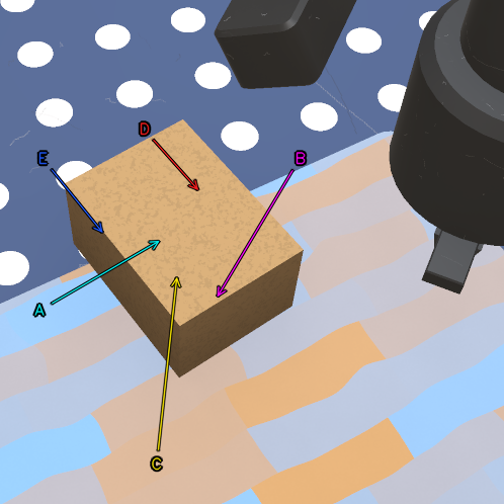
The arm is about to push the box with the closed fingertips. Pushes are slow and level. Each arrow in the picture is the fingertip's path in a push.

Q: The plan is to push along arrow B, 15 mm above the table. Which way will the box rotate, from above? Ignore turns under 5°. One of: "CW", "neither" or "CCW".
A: CW
